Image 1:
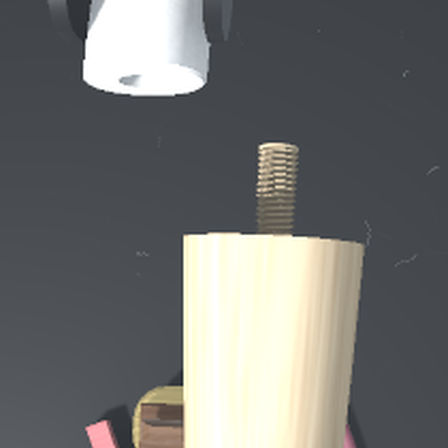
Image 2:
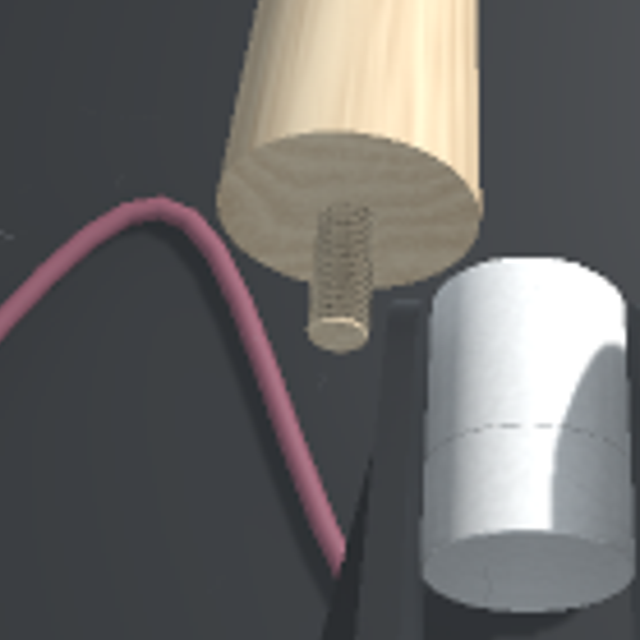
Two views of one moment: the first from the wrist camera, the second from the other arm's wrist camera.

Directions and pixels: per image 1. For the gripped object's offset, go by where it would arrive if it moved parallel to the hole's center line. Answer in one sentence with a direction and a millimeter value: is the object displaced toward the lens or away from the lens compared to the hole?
It is displaced 12 mm away from the lens.

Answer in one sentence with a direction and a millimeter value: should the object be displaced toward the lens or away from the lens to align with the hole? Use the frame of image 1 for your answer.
It should be displaced 12 mm toward the lens.

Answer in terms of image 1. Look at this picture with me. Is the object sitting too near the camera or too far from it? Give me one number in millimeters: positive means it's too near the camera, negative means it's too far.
-12 mm

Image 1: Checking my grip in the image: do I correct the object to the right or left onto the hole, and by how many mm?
Left, 19 mm
